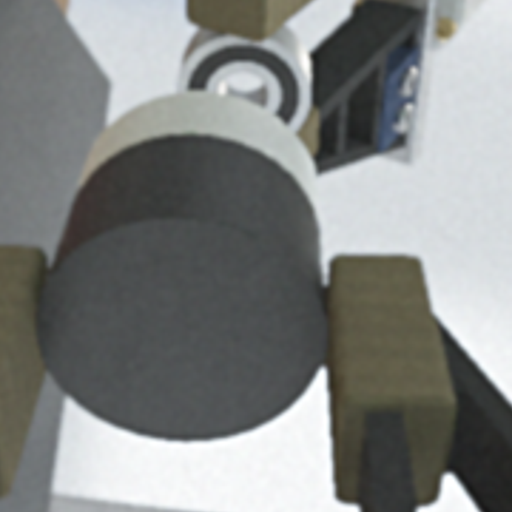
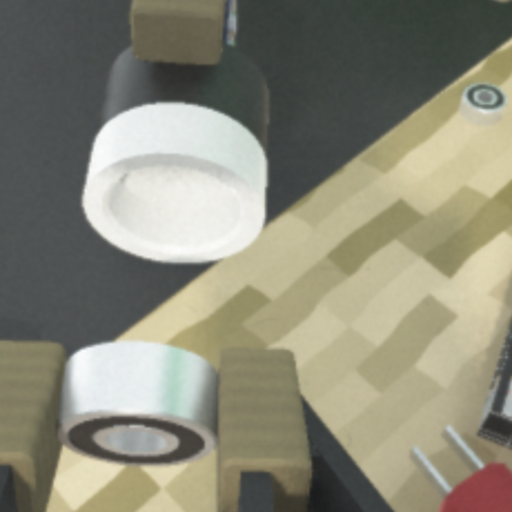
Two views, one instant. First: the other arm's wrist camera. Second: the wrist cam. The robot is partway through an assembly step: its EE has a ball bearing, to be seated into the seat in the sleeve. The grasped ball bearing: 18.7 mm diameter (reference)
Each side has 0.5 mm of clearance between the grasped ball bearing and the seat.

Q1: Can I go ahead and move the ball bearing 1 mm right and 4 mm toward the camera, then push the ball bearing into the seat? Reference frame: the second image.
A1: No. That move goes the wrong way. Move the ball bearing 1 mm right and 4 mm away from the camera. Then slide it straight in.
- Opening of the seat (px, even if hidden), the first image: x=200, y=196
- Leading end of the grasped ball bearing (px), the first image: x=243, y=95
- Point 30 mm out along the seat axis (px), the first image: x=215, y=81
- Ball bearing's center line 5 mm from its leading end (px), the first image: x=244, y=79
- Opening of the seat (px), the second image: x=174, y=213
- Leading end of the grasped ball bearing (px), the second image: x=142, y=376
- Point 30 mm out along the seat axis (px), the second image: x=151, y=405
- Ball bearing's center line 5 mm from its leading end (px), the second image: x=139, y=415
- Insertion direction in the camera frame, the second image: [0.07, -0.83, 0.55]
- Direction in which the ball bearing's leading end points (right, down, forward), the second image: [0.04, -0.83, 0.55]
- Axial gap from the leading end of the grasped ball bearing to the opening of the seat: 28 mm
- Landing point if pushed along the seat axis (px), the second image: x=165, y=195
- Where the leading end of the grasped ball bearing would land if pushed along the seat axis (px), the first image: x=236, y=205
